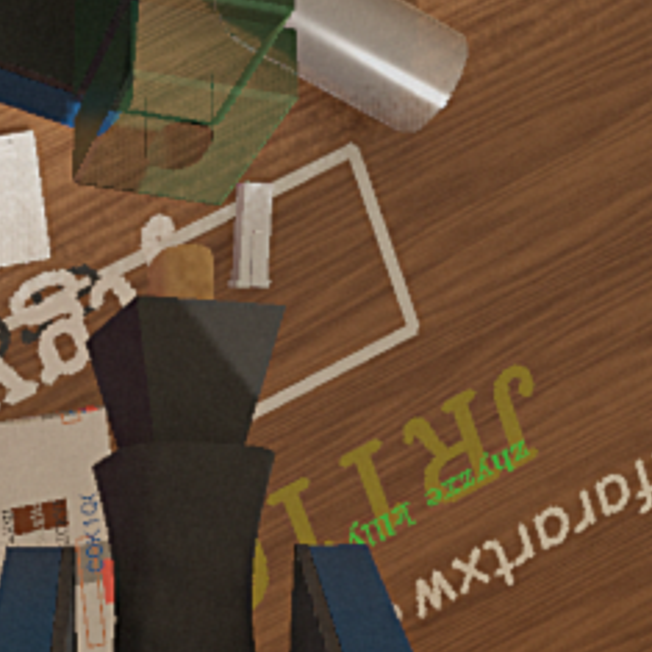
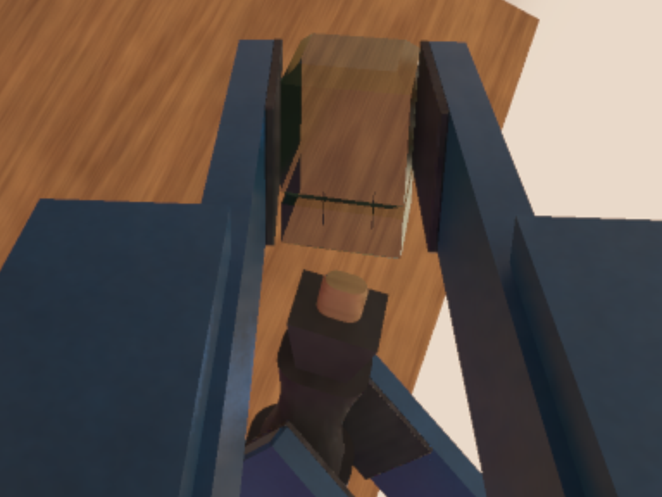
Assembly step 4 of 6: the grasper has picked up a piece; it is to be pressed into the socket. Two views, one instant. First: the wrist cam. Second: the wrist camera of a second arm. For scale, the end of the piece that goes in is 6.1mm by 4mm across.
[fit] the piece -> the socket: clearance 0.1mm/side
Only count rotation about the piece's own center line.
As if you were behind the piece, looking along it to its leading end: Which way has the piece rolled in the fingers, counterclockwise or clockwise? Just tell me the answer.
Clockwise
